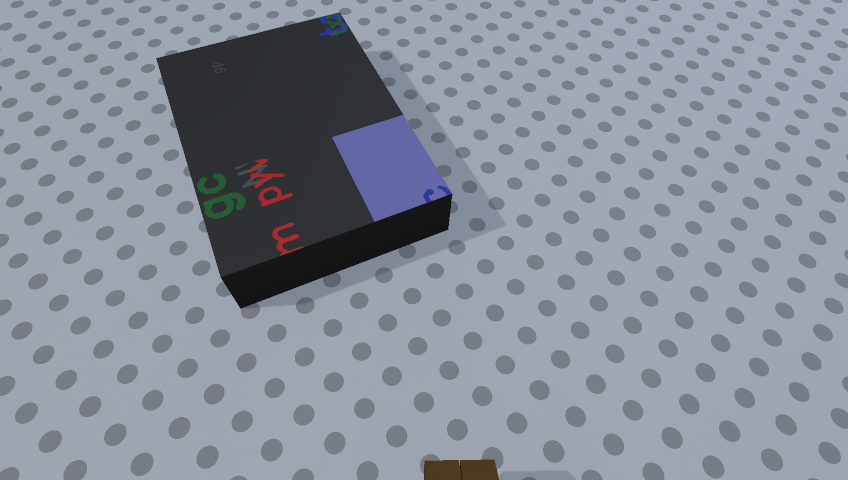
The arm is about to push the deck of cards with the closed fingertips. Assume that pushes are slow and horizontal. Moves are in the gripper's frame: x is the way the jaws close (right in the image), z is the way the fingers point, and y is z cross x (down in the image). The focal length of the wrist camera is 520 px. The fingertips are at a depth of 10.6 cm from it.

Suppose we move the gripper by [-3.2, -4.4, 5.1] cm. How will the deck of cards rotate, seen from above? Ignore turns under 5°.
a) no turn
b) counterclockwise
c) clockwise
a
